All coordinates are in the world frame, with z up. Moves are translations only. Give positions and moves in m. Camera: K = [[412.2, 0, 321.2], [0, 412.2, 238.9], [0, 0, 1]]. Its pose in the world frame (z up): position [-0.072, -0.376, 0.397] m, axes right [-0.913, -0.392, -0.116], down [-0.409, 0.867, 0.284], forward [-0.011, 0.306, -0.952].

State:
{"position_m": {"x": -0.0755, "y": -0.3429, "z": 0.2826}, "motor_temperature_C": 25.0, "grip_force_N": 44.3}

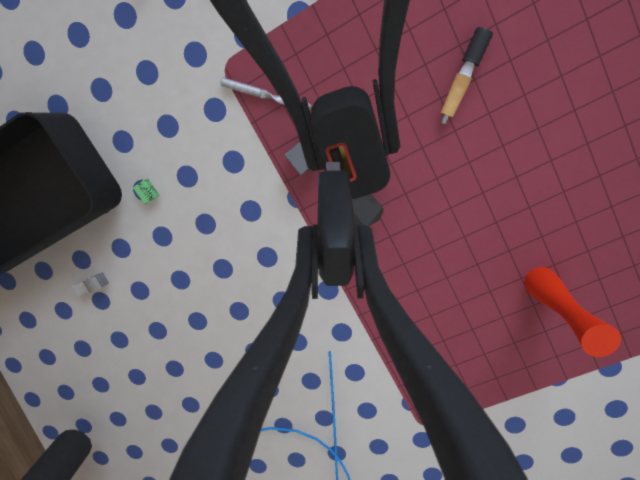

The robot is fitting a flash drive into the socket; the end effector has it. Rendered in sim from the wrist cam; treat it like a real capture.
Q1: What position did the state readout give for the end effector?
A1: {"x": -0.0755, "y": -0.3429, "z": 0.2826}
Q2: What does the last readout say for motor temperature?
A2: 25.0 C
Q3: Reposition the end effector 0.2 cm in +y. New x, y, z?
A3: {"x": -0.0755, "y": -0.3409, "z": 0.2826}
